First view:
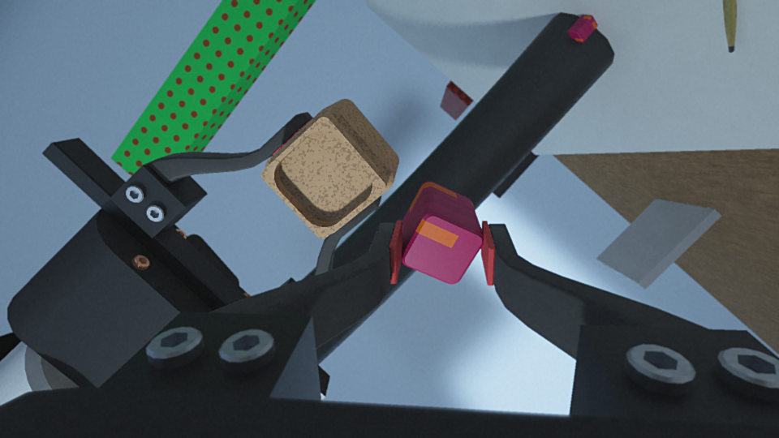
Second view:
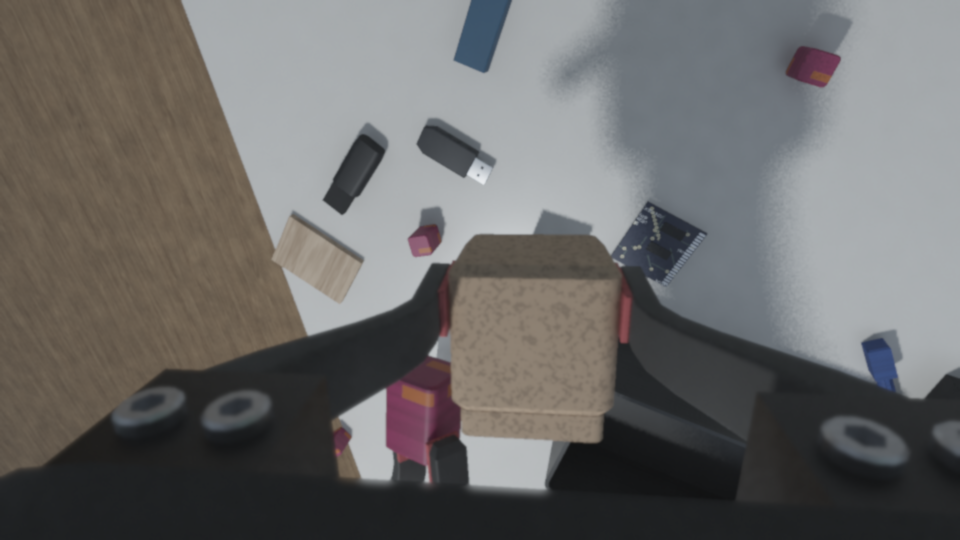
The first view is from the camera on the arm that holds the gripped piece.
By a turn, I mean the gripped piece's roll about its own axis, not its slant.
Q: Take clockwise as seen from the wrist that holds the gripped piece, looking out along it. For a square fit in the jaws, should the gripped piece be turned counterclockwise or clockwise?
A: Counterclockwise
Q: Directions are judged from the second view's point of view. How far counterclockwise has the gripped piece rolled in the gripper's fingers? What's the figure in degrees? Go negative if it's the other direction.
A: 27.8
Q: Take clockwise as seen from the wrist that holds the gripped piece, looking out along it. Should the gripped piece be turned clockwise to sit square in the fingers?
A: No
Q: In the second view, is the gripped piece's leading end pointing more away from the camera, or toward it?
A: Toward
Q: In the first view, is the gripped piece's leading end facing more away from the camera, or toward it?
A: Away
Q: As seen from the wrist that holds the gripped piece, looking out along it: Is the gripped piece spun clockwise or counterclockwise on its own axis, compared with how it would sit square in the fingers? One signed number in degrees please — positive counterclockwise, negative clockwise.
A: -27.8
